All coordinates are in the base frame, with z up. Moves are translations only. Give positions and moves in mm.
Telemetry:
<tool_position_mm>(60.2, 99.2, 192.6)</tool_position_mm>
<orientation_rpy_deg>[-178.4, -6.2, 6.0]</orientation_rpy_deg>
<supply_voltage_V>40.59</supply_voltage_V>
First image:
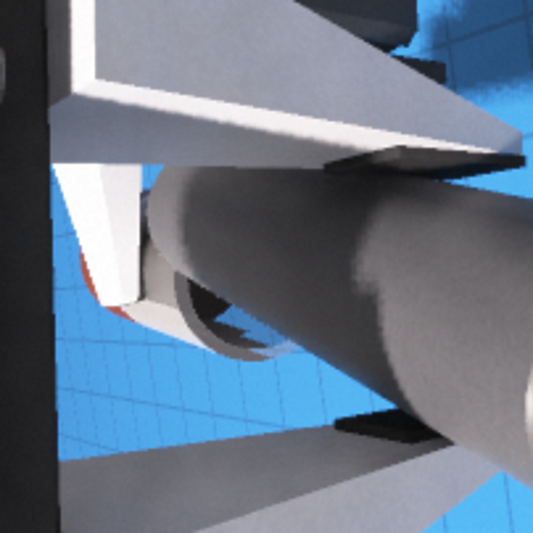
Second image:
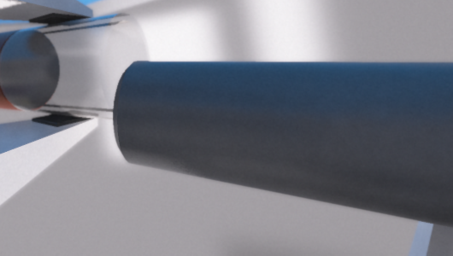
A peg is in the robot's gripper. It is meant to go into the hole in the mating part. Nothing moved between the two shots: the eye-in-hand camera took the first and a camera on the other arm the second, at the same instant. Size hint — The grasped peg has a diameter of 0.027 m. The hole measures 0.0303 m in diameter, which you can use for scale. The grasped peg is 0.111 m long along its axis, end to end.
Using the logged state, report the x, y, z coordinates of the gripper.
(60.2, 99.2, 192.6)
